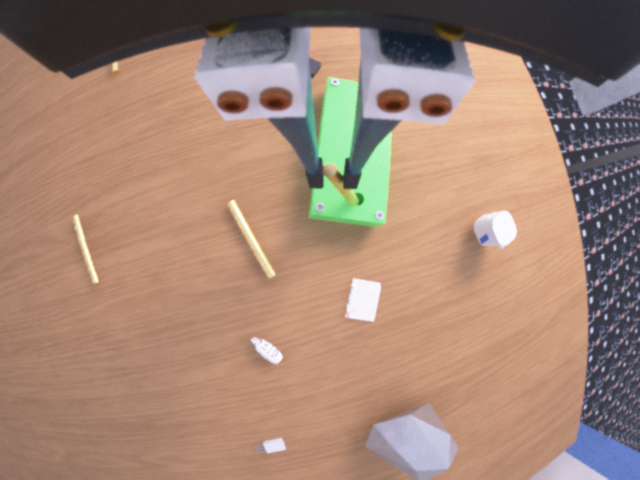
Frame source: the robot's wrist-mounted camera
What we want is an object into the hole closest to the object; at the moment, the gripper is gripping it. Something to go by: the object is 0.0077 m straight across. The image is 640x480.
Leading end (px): (353, 201)
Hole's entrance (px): (357, 198)
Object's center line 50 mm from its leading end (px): (337, 179)
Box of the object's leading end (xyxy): [348, 196, 358, 206]
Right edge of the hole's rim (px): (364, 199)
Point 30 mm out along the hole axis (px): (369, 190)
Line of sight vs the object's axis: 17°
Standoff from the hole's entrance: 1.6 mm
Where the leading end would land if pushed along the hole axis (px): (352, 201)
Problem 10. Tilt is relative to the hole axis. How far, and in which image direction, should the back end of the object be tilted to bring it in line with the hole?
23° to the right
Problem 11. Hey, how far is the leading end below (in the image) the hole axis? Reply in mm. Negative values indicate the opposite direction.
2.1
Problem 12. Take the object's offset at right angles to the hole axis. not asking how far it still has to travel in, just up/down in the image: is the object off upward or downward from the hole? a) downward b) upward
a
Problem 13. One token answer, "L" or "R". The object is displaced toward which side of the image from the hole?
L
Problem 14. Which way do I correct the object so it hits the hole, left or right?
right
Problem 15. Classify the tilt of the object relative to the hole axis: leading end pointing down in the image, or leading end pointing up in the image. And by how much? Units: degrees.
Down, 4°
